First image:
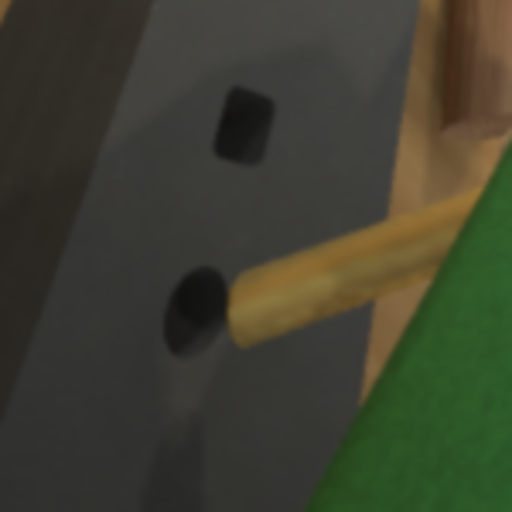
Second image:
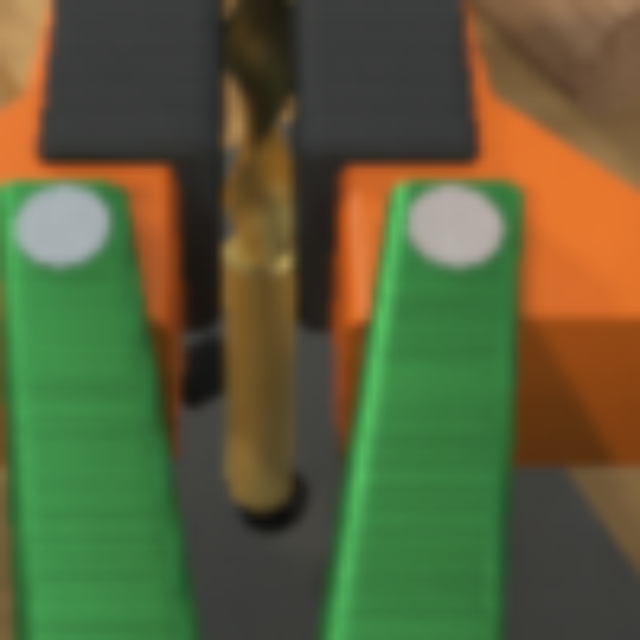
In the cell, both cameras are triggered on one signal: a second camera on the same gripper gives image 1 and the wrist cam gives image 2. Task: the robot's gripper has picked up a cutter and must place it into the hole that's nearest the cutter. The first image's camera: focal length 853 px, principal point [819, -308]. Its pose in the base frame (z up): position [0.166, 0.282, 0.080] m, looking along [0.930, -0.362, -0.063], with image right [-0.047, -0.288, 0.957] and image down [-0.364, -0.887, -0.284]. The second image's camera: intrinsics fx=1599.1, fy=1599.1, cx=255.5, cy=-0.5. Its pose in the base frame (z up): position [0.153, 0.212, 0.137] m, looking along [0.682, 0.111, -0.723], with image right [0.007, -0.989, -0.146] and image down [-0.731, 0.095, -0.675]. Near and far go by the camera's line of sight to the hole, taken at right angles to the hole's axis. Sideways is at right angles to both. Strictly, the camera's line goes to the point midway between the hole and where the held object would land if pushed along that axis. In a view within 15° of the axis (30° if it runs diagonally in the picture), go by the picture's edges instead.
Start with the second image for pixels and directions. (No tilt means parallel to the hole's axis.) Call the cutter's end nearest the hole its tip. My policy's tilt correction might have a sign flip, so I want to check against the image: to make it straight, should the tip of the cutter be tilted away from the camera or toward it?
The tip should be tilted away from the camera.

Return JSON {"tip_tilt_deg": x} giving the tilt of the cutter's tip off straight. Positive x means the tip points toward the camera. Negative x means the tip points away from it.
{"tip_tilt_deg": 12}

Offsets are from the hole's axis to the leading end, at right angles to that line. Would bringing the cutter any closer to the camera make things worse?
Yes

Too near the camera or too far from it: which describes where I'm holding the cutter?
Too near the camera.

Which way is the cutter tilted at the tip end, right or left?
Left

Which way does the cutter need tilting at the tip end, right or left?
Right
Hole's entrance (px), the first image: [197, 311]
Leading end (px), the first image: [239, 311]
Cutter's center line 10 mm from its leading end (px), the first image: [378, 260]
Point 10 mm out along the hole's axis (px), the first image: [314, 280]
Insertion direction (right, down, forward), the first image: [-0.96, 0.28, 0.06]
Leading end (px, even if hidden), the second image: [260, 487]
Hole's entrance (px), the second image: [272, 498]
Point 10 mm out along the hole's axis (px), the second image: [254, 440]
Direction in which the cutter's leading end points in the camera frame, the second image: [0.00, 0.84, 0.54]
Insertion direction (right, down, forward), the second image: [0.15, 0.68, 0.72]
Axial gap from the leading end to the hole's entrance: 5 mm
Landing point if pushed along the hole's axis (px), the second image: [268, 513]
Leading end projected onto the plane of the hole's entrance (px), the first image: [184, 325]
